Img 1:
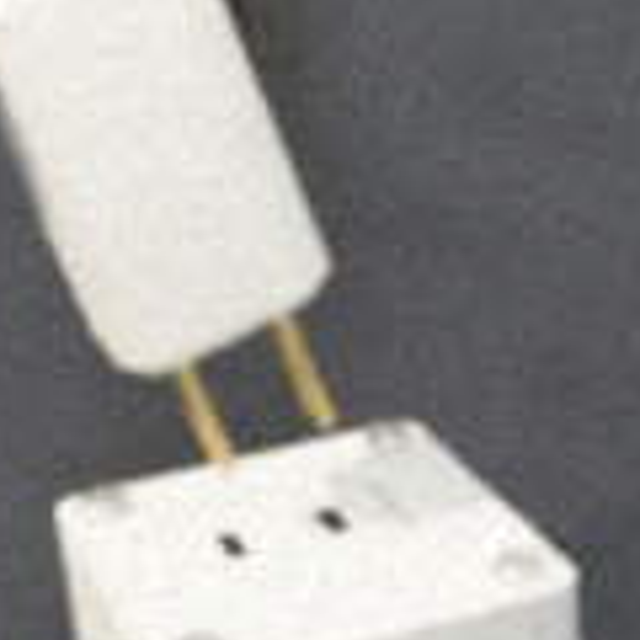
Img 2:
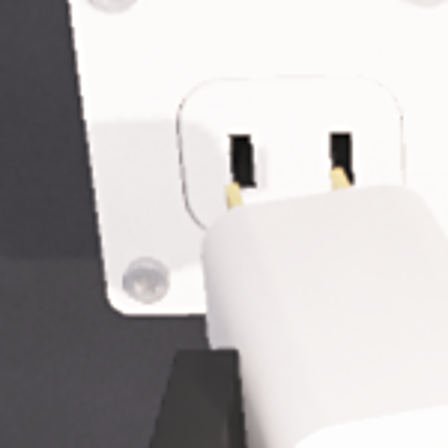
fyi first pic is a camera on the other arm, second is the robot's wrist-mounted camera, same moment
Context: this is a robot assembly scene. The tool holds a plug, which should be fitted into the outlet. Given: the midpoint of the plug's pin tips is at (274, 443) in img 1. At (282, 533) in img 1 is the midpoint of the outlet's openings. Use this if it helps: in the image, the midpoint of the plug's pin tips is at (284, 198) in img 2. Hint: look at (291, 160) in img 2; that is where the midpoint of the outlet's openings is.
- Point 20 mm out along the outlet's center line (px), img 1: (264, 380)
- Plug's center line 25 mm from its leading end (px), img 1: (194, 261)
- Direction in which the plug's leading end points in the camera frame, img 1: [0.34, 0.87, 0.36]
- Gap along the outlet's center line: 12 mm
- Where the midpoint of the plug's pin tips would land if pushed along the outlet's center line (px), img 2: (291, 153)
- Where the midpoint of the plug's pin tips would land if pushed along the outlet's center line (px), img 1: (285, 536)
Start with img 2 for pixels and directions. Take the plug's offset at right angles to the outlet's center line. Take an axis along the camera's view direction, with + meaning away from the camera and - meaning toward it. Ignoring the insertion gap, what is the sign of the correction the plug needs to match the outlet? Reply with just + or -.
+
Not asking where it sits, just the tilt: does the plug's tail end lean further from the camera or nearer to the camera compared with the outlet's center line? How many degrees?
Nearer, 3°
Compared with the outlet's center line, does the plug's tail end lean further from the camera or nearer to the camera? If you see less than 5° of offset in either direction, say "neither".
neither
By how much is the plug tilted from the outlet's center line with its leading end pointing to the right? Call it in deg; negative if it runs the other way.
-15
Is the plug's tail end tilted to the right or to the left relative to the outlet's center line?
Right
